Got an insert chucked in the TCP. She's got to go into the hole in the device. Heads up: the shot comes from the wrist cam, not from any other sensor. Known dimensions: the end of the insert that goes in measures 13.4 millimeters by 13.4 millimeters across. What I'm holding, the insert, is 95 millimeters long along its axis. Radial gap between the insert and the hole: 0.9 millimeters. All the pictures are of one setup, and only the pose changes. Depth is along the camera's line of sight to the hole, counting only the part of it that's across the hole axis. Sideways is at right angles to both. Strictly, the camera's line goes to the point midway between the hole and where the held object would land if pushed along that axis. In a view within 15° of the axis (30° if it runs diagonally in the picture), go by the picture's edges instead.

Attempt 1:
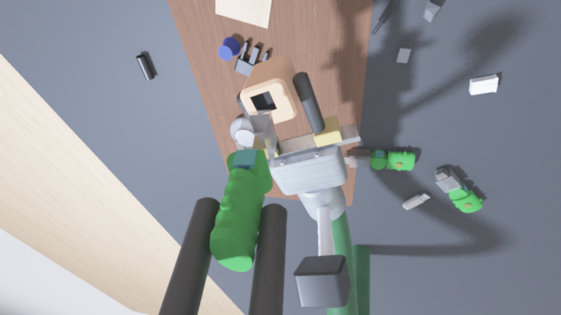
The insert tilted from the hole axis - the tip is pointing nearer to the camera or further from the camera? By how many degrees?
nearer, 5°

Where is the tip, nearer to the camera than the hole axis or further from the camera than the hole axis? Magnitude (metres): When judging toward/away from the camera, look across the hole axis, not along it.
nearer, 0.002 m

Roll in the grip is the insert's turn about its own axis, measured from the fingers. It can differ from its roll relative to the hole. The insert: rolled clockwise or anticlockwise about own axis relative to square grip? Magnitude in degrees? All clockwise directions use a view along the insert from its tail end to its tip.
anticlockwise, 15°

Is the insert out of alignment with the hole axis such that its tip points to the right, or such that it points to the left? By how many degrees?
left, 2°

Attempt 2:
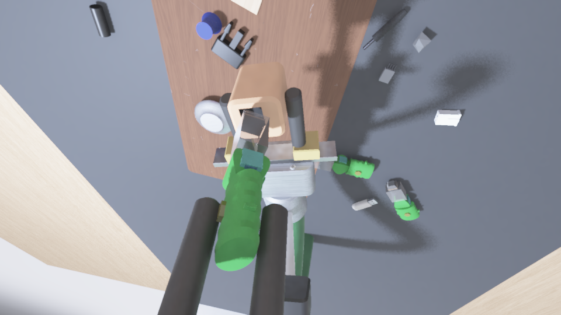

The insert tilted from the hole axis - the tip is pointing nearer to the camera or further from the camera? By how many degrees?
further, 3°

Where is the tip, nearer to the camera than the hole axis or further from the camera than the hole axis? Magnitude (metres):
0.000 m

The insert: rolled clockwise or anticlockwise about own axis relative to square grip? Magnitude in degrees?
clockwise, 17°

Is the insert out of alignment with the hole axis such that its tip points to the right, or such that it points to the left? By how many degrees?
left, 3°

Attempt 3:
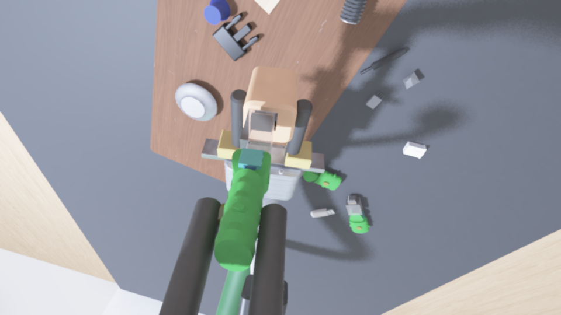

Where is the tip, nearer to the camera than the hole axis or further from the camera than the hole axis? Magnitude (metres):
nearer, 0.006 m

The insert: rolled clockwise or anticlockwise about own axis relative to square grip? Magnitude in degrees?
0°

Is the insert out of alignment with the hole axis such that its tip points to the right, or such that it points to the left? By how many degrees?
right, 2°

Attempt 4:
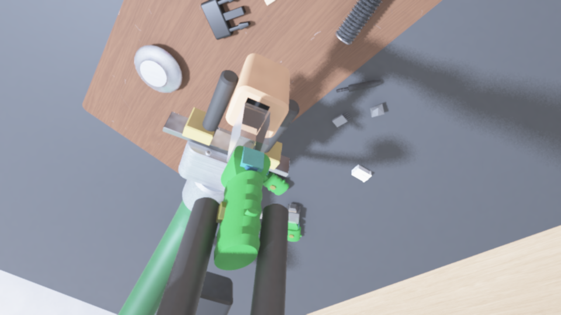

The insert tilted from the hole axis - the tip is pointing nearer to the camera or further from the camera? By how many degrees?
nearer, 4°

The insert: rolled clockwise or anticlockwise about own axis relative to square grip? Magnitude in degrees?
clockwise, 21°

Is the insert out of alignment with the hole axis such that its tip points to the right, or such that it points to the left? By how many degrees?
left, 4°

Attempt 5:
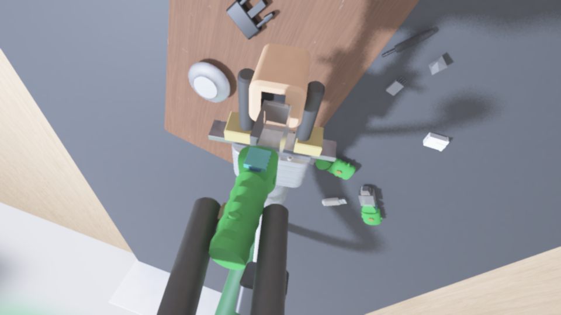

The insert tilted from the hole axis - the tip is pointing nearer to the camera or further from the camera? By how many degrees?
nearer, 5°

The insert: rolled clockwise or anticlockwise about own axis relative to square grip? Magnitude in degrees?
anticlockwise, 1°

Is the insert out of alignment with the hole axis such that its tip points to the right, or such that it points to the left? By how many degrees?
right, 5°

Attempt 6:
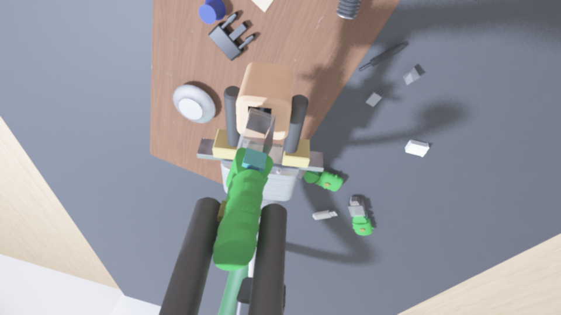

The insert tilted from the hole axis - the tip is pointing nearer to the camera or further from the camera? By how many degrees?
0°

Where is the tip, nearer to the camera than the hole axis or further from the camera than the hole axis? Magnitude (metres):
0.000 m

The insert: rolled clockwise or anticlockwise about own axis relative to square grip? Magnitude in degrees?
clockwise, 16°

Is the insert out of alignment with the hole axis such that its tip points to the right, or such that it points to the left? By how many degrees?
0°

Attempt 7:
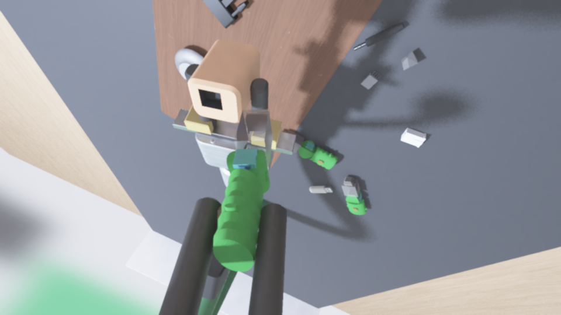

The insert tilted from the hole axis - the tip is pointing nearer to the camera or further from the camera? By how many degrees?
further, 11°

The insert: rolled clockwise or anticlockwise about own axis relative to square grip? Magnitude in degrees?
anticlockwise, 9°

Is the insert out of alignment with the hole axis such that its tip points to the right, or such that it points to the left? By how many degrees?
left, 5°

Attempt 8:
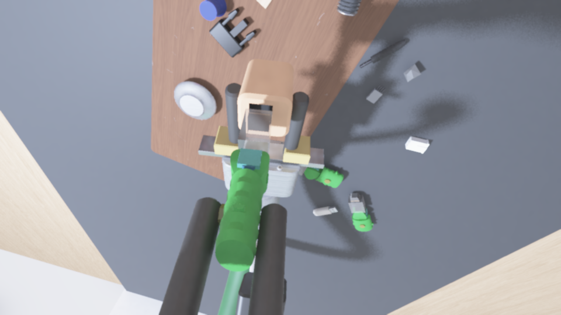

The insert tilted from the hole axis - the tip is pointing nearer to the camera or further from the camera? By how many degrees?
0°

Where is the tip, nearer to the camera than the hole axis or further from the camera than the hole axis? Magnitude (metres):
0.000 m

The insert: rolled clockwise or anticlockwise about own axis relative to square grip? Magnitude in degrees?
0°

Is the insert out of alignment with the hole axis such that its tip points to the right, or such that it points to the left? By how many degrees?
0°
